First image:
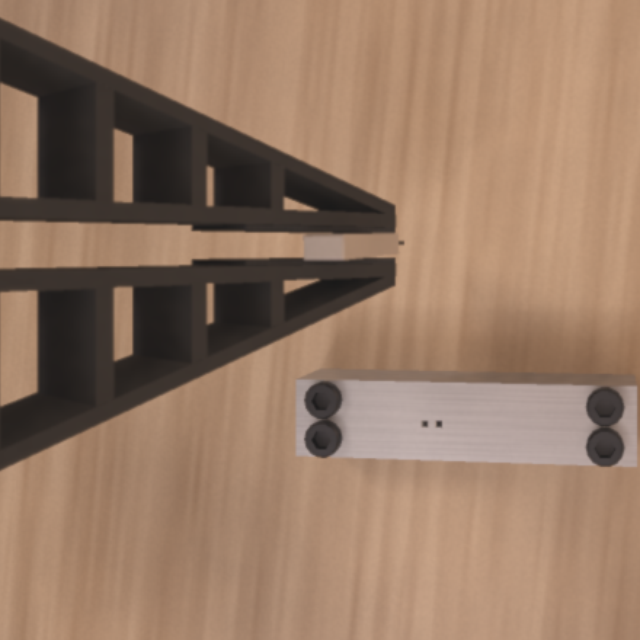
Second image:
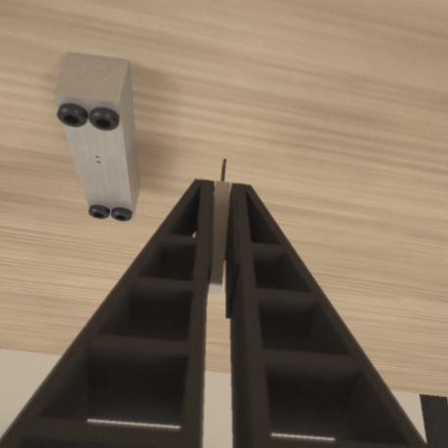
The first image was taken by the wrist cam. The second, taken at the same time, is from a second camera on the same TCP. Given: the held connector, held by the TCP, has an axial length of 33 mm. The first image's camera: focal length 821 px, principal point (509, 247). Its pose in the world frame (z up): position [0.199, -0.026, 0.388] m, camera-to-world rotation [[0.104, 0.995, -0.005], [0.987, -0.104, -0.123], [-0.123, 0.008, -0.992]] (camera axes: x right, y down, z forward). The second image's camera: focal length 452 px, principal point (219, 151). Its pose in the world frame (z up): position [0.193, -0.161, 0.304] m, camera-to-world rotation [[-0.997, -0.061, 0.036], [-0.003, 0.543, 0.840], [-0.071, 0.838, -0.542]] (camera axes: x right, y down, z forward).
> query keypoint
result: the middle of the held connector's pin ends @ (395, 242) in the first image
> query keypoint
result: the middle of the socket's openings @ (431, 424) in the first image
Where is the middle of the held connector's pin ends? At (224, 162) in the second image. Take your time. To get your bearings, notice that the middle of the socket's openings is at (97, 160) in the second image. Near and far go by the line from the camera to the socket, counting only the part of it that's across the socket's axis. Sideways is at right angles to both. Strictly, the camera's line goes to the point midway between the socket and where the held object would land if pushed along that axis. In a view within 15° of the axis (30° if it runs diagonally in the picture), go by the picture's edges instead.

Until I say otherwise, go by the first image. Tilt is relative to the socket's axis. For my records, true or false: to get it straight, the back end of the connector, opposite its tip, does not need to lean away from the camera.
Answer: True
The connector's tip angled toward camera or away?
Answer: toward
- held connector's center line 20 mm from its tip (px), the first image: (355, 245)
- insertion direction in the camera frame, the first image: [0.12, -0.01, 0.99]
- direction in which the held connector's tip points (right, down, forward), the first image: [0.18, -0.02, 0.98]
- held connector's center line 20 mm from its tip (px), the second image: (217, 234)
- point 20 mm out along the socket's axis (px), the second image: (79, 231)
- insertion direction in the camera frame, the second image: [0.07, -0.84, 0.54]
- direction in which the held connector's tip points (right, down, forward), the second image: [0.08, -0.80, 0.59]
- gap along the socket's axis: 0 mm
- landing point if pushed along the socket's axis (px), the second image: (224, 161)
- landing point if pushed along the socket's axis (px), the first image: (396, 242)
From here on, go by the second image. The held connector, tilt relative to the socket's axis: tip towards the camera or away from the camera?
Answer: away
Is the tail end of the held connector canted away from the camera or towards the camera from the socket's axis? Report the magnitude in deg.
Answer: 3° towards
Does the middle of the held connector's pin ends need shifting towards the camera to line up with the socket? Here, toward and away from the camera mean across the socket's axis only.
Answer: no
